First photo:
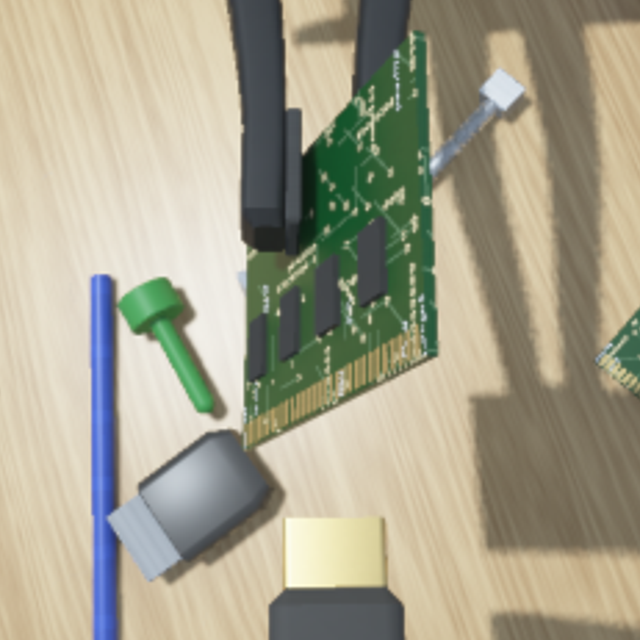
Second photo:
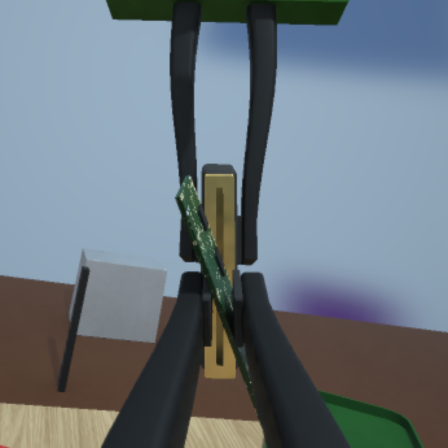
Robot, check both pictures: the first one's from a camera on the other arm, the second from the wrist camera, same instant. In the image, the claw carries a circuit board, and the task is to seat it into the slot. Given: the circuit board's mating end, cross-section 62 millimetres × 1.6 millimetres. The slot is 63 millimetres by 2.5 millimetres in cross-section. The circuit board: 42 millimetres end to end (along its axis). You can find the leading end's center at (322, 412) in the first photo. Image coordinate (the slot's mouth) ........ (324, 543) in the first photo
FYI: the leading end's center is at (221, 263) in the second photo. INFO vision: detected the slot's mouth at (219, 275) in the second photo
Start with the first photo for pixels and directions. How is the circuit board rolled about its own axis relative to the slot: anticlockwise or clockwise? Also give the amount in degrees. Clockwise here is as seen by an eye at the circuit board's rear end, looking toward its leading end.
21.4 deg anticlockwise

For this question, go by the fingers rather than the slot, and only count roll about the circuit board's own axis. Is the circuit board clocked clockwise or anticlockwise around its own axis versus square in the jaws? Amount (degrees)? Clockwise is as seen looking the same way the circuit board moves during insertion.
20.4 deg anticlockwise

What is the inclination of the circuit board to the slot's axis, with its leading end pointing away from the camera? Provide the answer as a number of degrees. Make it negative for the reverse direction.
-1.4

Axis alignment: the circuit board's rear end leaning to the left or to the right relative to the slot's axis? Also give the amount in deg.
1.2 deg right

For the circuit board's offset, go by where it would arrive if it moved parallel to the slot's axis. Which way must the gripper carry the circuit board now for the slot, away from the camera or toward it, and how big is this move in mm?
Away from the camera, 8.7 mm.

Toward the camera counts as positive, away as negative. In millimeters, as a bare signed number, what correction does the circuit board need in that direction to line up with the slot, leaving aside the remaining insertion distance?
-8.7
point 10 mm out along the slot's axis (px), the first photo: (322, 470)
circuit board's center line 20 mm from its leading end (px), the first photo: (321, 274)
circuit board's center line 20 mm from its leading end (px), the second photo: (221, 284)
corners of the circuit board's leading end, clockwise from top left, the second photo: (186, 179), (191, 177), (257, 350), (252, 352)
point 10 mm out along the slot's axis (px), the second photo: (220, 284)
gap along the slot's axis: 16.5 mm
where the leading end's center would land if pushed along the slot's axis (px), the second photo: (220, 250)
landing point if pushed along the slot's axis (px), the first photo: (324, 538)

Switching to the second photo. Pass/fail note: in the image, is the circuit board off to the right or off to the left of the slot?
Off to the right
